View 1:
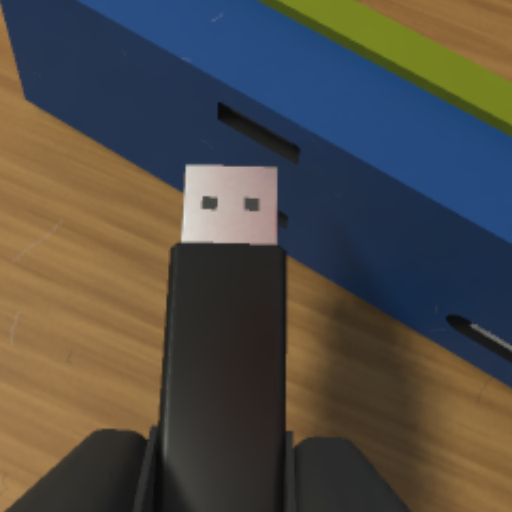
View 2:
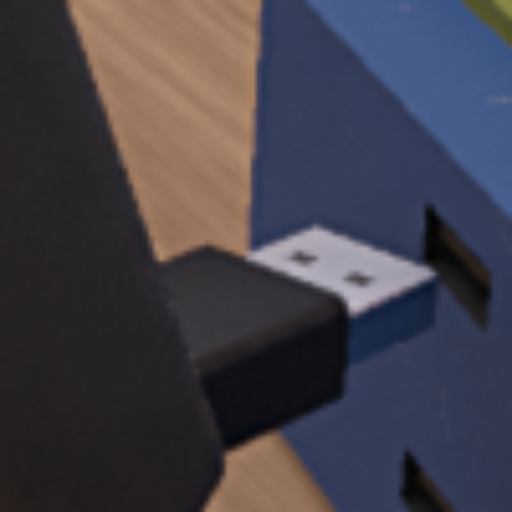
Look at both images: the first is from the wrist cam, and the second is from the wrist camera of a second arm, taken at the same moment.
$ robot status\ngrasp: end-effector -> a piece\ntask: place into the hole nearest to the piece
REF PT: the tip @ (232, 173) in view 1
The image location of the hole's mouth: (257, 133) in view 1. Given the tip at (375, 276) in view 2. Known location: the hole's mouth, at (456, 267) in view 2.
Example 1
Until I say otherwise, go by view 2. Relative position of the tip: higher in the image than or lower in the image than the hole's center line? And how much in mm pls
0 mm
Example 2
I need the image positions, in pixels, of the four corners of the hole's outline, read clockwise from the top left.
(426, 200), (493, 274), (486, 335), (421, 260)
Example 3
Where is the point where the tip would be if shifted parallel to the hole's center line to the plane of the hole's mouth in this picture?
(457, 267)
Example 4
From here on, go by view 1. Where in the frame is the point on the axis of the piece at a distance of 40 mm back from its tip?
(220, 484)
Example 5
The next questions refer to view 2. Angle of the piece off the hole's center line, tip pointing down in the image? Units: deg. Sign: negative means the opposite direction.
-11
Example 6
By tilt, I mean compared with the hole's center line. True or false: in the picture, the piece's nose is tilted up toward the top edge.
True
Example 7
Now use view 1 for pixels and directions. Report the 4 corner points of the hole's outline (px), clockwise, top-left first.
(218, 100), (300, 147), (297, 165), (217, 119)
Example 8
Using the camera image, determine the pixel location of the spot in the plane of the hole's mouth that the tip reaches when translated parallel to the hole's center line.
(259, 133)
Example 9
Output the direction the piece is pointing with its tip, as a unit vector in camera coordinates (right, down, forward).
[0.04, -0.85, 0.52]
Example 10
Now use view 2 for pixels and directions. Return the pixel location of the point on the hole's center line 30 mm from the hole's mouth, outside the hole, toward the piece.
(79, 311)
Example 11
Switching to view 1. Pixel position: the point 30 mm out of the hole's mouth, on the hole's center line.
(129, 315)
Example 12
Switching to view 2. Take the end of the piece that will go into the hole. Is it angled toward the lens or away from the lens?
Away from the lens
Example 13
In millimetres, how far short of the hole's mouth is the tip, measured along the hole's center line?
7 mm
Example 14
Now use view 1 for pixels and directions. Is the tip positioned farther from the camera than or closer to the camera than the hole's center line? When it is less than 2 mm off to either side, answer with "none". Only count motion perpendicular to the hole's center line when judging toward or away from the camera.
none
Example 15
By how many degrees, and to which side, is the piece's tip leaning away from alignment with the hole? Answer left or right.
28 degrees, left
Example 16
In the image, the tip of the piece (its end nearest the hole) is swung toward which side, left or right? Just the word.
left
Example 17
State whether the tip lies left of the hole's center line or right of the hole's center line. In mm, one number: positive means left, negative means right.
0
